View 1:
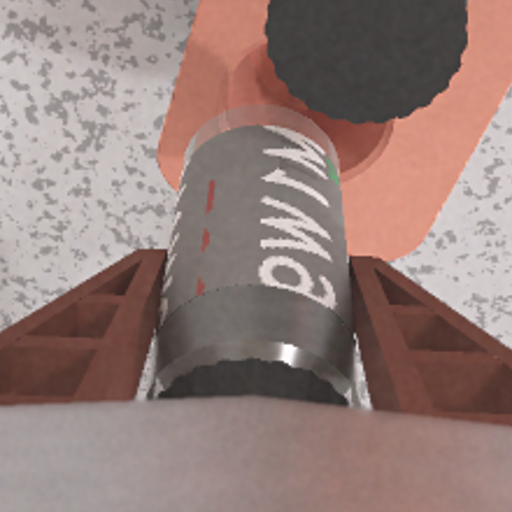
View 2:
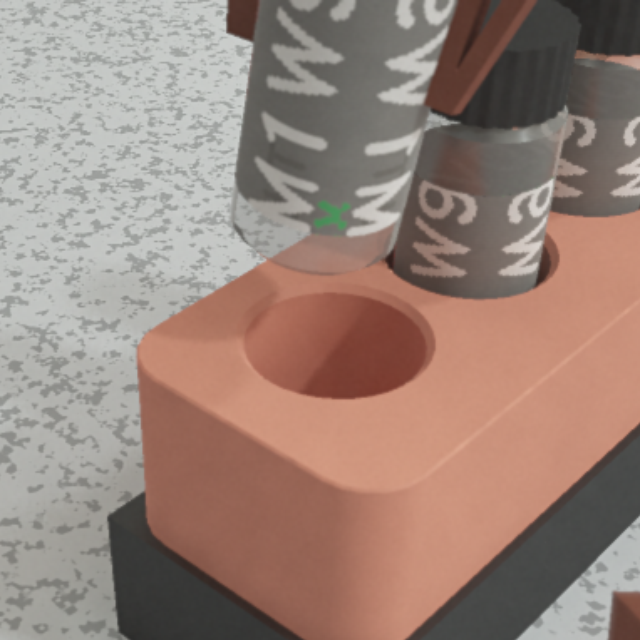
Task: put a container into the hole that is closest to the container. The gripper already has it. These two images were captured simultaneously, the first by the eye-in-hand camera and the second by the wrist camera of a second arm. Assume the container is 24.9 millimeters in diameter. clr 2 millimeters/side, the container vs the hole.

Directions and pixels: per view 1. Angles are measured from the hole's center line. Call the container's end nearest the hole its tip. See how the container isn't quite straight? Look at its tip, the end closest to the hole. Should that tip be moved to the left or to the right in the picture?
Right
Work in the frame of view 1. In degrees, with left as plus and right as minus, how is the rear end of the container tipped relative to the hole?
-8°
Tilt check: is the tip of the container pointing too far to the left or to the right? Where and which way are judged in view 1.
left
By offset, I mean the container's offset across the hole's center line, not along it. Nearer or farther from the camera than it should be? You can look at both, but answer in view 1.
farther
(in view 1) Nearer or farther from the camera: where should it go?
nearer
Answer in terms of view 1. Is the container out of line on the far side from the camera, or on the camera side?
On the far side from the camera, 1.0 mm.
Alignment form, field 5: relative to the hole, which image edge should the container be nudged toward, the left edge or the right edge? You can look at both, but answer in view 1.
Right edge
